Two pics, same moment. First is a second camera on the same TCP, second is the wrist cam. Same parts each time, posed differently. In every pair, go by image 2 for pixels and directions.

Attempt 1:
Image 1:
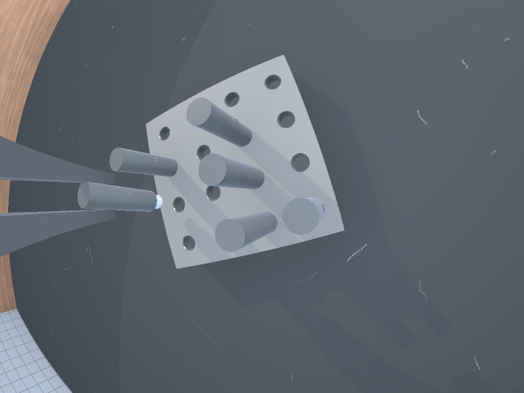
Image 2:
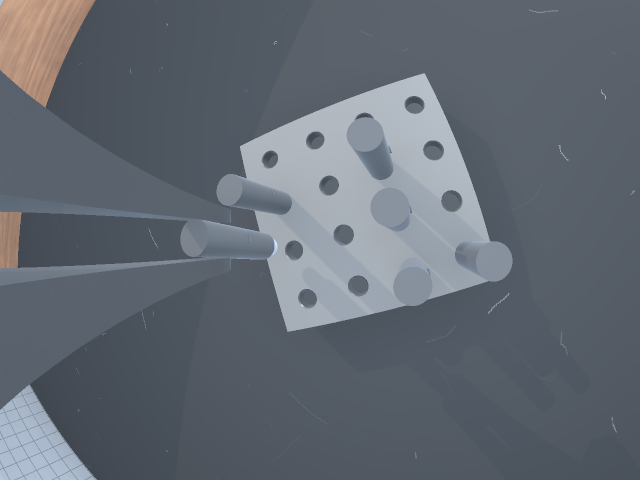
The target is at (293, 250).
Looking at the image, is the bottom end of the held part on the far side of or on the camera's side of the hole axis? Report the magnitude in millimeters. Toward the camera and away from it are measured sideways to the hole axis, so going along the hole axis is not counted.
6.3 mm to the far side

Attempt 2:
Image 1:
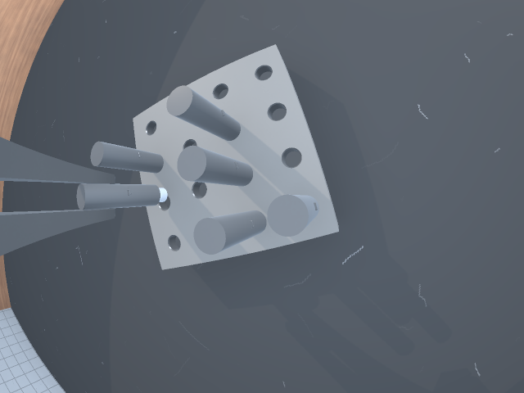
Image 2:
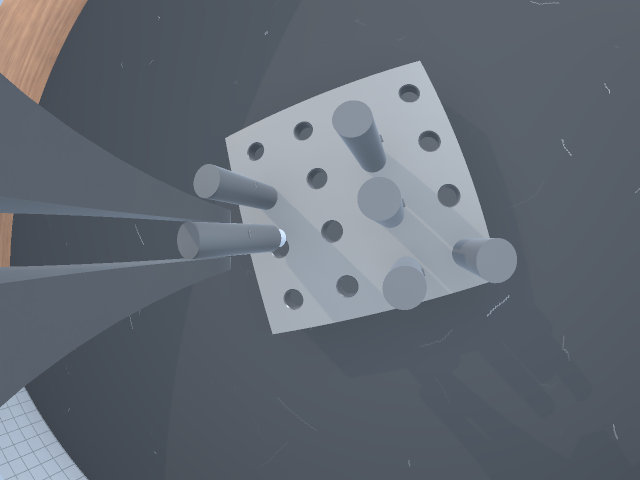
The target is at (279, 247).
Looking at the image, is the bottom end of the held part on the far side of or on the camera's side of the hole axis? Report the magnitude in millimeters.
0.8 mm to the camera's side

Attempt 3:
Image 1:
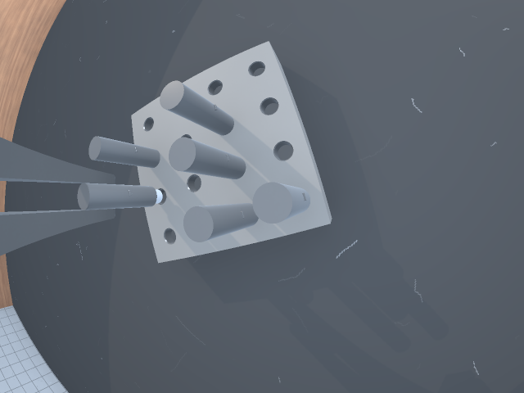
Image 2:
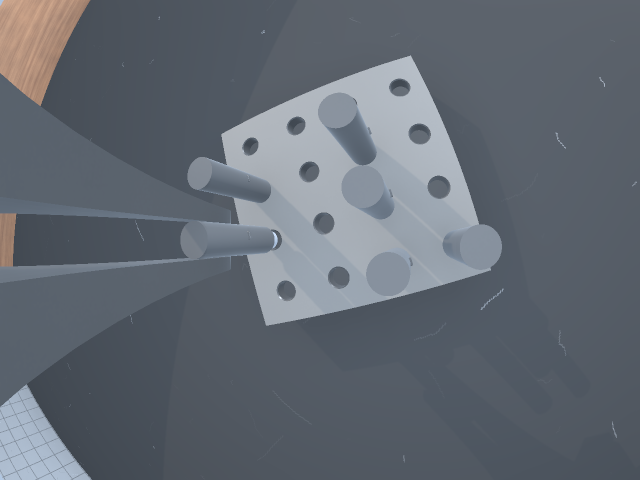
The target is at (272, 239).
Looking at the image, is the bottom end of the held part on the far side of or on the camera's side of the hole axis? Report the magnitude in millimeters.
0.0 mm

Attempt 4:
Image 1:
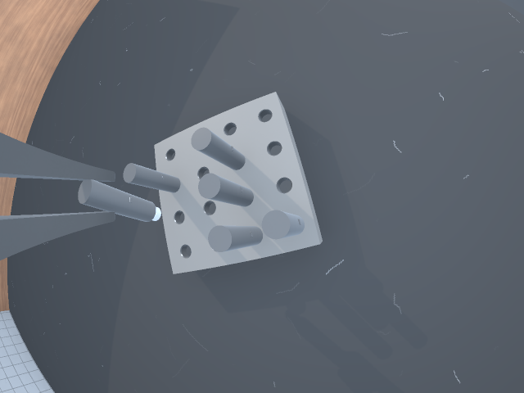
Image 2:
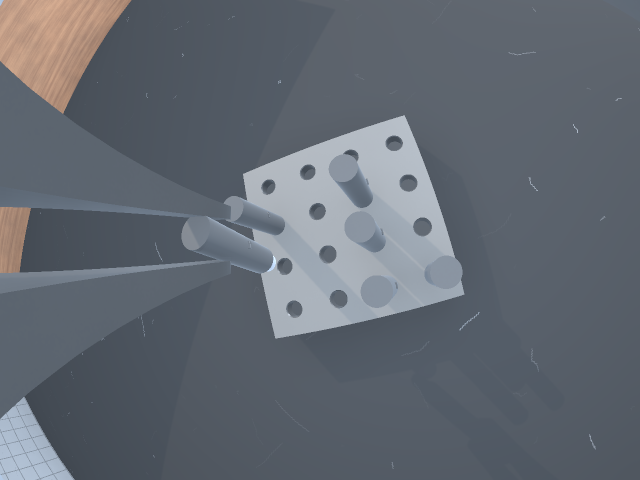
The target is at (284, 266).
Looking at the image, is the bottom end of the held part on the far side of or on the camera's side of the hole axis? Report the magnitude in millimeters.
5.5 mm to the camera's side

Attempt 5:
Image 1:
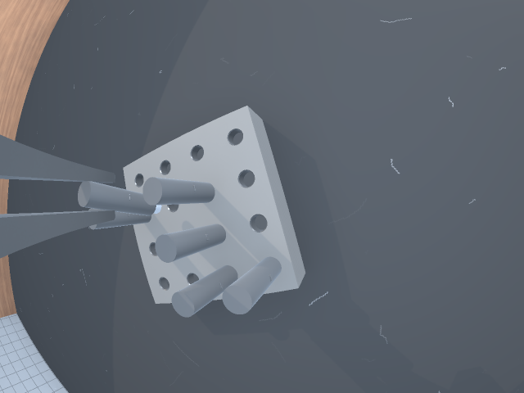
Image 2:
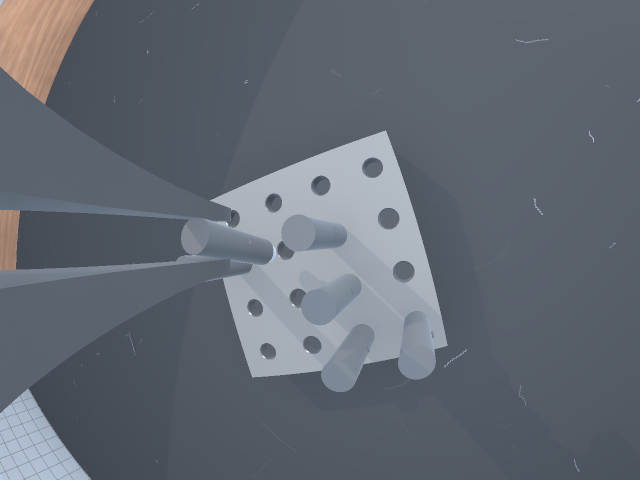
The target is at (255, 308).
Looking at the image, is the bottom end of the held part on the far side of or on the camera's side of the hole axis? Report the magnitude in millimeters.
21.8 mm to the camera's side

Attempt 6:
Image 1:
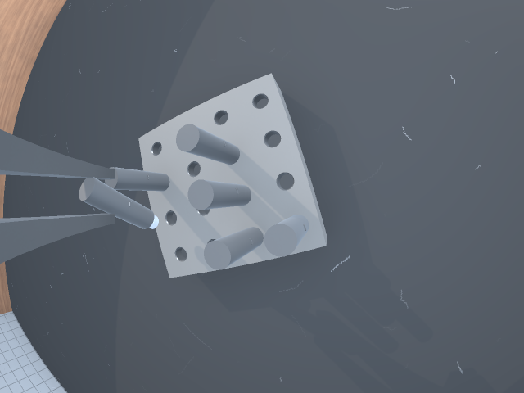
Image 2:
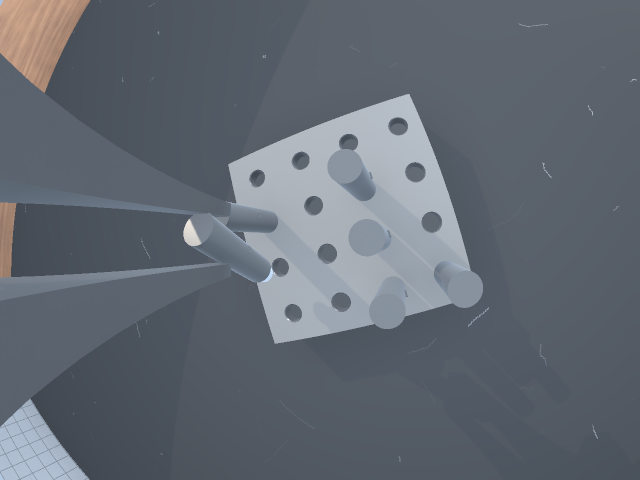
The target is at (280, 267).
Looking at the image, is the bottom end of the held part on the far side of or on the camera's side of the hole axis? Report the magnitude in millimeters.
0.0 mm
